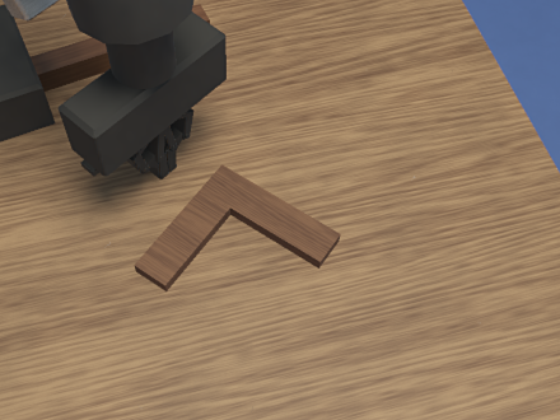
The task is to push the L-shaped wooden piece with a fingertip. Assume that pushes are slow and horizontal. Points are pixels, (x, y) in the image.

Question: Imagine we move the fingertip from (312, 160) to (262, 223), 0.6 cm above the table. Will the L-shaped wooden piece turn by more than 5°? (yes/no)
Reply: yes
